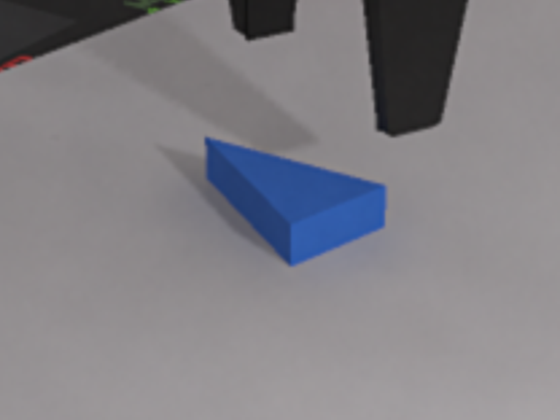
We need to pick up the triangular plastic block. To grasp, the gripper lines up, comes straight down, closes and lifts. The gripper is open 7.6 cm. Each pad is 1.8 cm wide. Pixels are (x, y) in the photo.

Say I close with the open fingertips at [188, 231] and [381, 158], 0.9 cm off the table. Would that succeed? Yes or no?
Yes
